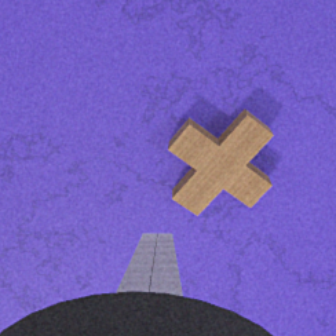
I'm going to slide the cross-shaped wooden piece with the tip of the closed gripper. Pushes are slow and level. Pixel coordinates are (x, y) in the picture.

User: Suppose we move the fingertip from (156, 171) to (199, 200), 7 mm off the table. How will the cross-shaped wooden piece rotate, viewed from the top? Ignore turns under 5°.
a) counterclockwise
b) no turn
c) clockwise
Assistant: a
